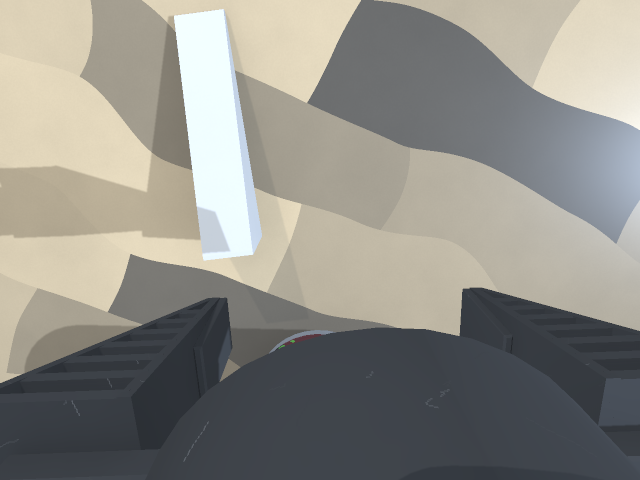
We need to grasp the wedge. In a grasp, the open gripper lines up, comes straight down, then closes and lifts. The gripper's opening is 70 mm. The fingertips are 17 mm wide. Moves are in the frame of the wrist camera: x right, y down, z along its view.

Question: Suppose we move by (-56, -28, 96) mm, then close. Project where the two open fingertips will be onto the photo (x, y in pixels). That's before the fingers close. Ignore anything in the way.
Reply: (164, 233) and (294, 228)

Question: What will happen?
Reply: It's held firmly, and lifts cleanly.
